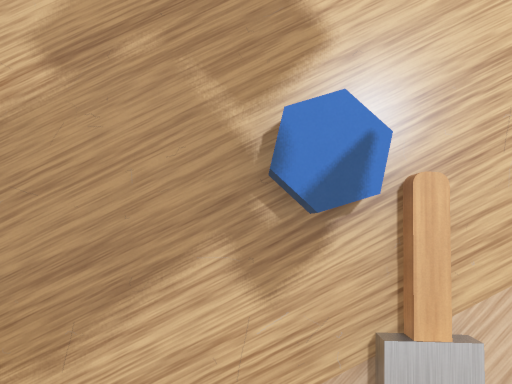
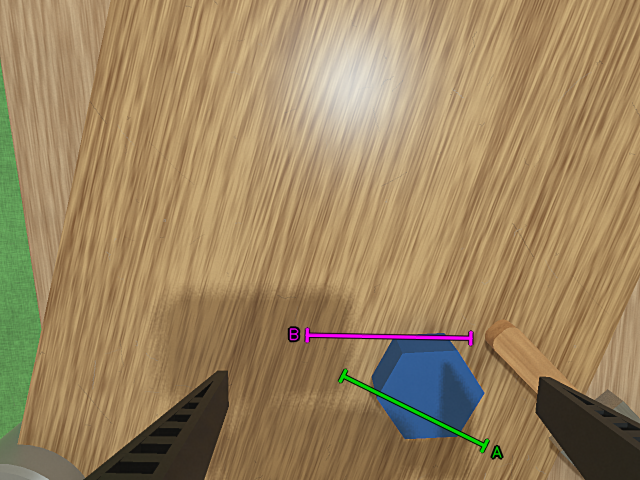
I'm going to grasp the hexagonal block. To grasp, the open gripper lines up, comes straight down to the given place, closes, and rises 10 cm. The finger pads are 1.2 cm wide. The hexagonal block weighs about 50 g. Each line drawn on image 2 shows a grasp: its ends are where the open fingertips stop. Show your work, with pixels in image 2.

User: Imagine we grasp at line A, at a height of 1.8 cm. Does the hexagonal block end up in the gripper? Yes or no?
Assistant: Open fingertips: [343, 375] and [484, 445]
Way in: clear.
The fingers overlap it by 0.6 cm from their tips.
Width at the pads: 5.1 cm
Once gripped, the pads press on it head-on.
Weight: about 50 g
Center of mass: [425, 384], 1.5 cm horizontally from the middle of where it's gripped
The pads can hold that.
Answer: Yes
